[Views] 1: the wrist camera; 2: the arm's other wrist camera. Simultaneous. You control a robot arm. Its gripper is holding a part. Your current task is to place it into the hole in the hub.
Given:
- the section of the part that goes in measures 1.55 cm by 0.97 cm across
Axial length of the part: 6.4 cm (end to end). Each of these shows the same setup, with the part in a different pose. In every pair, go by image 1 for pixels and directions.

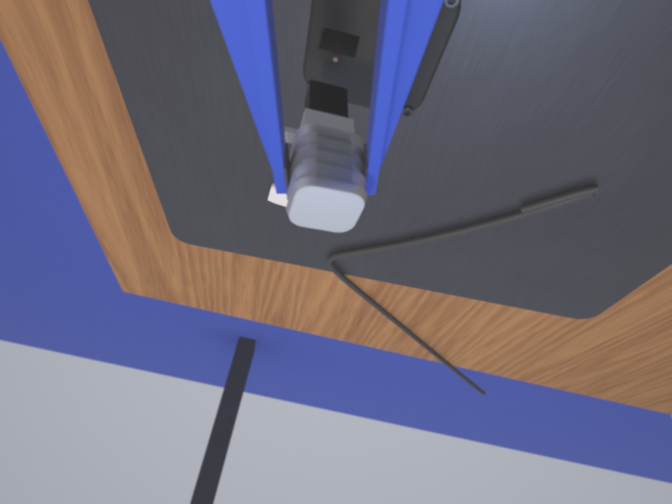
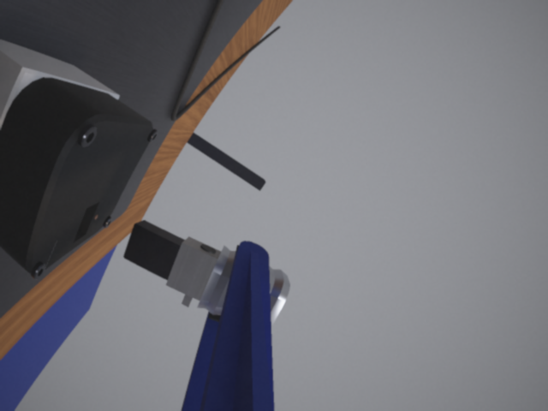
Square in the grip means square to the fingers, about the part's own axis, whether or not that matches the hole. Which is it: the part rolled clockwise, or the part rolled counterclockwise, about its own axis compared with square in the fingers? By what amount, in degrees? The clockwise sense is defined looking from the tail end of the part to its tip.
clockwise, 15°
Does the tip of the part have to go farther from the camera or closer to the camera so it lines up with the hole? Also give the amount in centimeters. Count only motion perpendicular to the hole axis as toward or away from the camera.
closer, 1.23 cm
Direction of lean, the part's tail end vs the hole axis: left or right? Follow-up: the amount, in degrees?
right, 9°
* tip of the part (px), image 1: (325,93)
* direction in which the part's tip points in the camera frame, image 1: [-0.02, -0.81, 0.59]

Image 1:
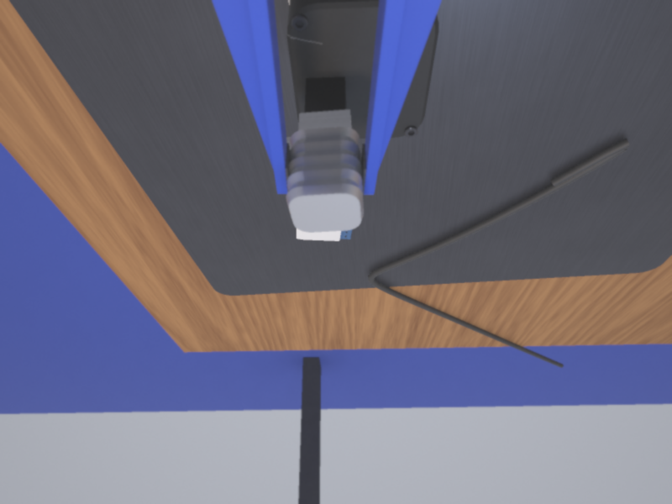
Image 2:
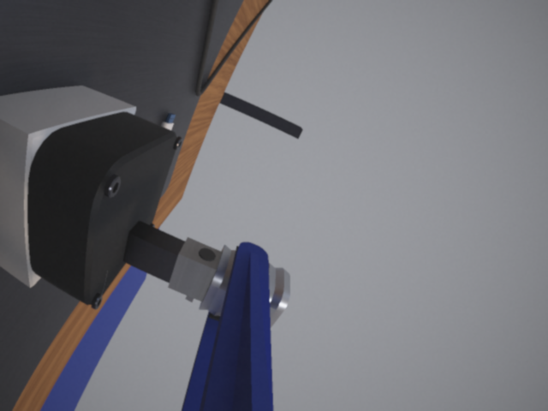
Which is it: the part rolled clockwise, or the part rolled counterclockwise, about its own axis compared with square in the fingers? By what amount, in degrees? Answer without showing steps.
counterclockwise, 6°
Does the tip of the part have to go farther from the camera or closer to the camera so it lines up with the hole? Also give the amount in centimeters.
farther, 0.01 cm
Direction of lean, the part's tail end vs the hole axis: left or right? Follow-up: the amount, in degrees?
0°
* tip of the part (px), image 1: (326,87)
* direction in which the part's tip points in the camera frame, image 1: [-0.01, -0.84, 0.54]
